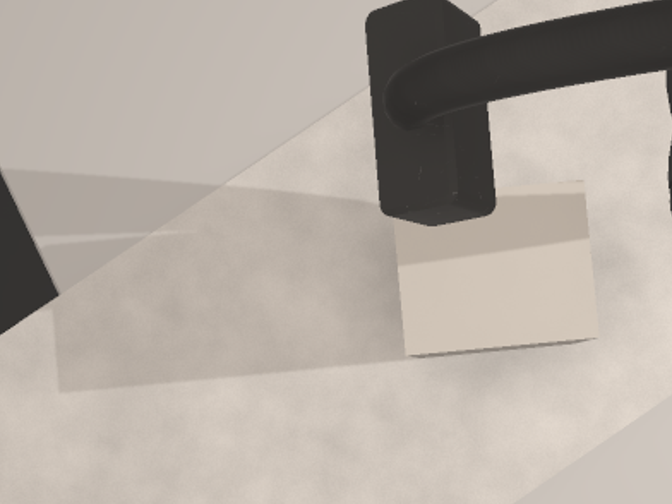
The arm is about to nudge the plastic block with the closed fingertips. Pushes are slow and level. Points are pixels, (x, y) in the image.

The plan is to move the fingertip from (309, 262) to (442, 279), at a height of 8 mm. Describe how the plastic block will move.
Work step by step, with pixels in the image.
In the image, it goes mostly right.
The center of mass is at (493, 278). Projected to the push's height, it's at (491, 286).
The push's line passes through the center of mass.
Pushing right, through the center of mass, slides it with almost no turn.
Answer: It slides along with almost no turn.
